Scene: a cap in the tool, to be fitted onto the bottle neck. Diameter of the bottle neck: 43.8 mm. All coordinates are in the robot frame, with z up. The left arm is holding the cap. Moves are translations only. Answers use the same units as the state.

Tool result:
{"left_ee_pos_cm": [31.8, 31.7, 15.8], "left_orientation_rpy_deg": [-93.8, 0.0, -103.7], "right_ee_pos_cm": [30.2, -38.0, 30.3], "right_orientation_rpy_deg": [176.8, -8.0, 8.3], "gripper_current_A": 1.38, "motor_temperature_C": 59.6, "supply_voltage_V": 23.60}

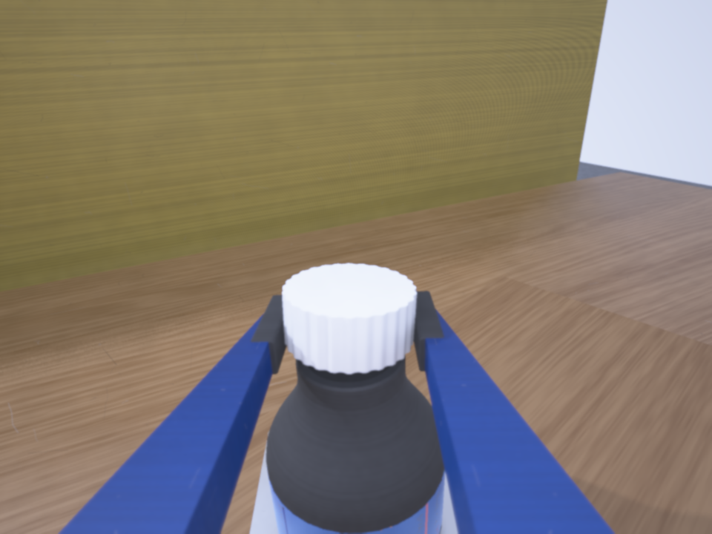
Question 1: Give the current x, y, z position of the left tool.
[31.8, 31.7, 15.8]
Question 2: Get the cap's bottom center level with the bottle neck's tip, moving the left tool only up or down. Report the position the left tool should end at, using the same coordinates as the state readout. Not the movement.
[31.8, 31.7, 14.9]
